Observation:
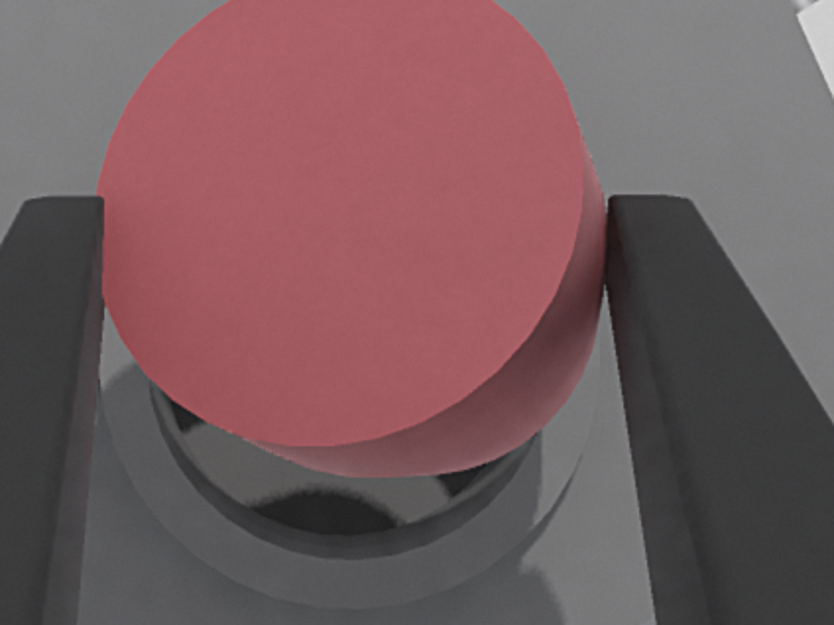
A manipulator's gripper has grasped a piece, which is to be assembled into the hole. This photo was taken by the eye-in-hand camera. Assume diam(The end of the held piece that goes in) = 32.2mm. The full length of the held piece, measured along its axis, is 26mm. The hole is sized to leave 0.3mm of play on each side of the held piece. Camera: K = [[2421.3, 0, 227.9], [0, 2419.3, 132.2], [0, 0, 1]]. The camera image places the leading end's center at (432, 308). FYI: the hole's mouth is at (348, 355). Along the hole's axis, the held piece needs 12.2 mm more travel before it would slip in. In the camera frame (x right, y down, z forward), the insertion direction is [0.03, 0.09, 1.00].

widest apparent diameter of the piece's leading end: 338 px
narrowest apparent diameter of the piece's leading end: 311 px
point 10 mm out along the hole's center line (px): (351, 355)
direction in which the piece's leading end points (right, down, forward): [0.34, 0.35, 0.87]
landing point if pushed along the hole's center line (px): (424, 310)

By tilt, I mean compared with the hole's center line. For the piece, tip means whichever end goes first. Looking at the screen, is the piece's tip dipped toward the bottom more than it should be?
Yes

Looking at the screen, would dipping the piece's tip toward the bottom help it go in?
No

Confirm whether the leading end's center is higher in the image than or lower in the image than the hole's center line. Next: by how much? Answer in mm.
higher, 3.6 mm

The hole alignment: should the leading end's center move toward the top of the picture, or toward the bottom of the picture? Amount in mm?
down, 3.6 mm

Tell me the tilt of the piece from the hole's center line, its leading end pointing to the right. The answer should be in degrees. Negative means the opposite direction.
+18

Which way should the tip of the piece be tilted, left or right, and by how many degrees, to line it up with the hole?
Left, 18 degrees
